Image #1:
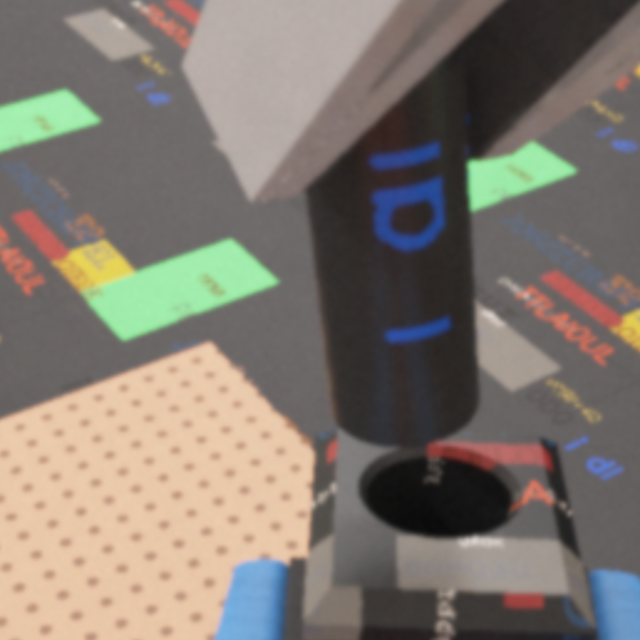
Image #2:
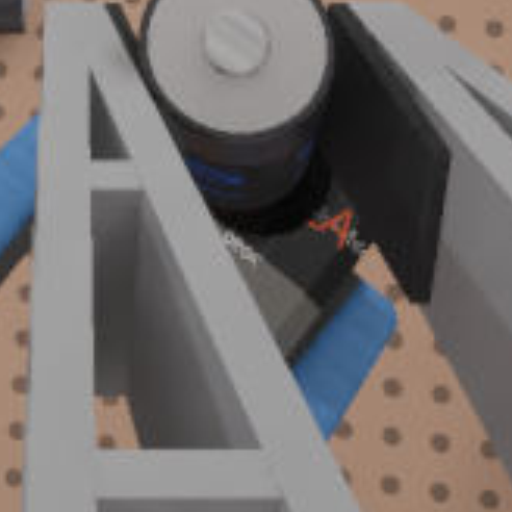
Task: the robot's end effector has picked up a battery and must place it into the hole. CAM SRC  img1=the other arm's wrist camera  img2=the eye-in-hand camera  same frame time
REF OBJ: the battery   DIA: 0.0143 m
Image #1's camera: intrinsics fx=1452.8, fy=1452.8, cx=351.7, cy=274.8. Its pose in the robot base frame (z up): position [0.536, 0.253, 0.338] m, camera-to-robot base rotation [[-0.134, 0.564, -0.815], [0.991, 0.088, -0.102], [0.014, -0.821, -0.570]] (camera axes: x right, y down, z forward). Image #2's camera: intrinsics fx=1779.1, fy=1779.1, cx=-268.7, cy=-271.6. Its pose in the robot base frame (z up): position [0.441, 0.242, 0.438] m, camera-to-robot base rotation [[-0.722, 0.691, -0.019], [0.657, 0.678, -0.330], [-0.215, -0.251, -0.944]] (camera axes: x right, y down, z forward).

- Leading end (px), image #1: (405, 403)
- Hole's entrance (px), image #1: (440, 489)
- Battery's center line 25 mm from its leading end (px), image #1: (386, 172)
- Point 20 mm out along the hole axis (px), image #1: (453, 312)
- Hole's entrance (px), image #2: (261, 163)
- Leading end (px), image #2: (236, 136)
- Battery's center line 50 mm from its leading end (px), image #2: (236, 45)
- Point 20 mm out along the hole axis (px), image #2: (298, 137)
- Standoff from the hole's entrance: 11 mm
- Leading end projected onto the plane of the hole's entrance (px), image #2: (219, 150)
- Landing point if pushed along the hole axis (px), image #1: (399, 498)
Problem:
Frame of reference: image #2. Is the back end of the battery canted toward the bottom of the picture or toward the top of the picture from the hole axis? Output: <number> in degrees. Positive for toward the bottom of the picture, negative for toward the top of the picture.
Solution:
0
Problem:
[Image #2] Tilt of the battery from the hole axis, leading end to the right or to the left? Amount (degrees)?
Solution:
Right, 9°
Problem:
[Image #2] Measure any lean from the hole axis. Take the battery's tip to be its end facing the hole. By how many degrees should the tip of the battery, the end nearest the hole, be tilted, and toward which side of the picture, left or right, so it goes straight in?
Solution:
9° to the left
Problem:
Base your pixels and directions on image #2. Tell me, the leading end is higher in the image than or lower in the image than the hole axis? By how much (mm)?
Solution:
Higher, 1 mm
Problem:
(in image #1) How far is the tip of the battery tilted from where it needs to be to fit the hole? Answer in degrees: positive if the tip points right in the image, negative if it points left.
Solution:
+6°
